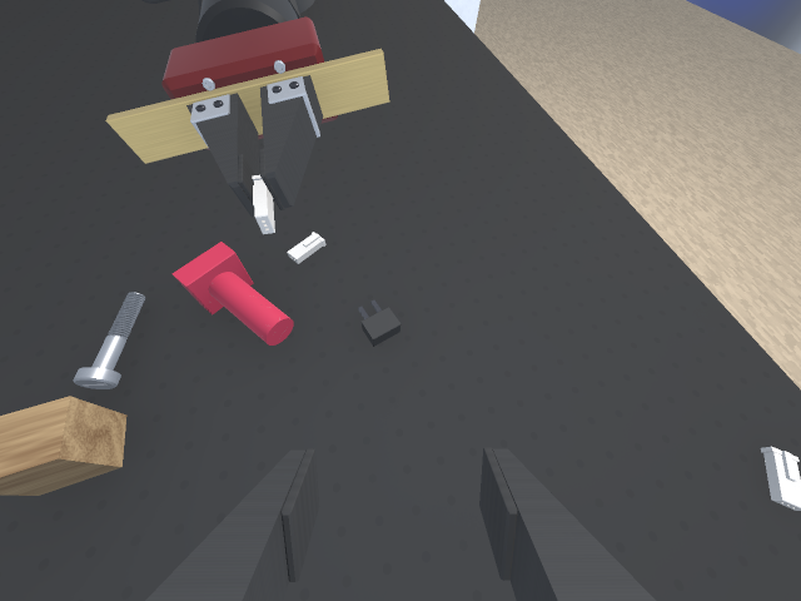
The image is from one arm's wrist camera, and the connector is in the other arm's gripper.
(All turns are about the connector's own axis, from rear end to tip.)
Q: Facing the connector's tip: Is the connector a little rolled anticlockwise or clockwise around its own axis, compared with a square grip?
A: Clockwise
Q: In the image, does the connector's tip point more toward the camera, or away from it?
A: Toward
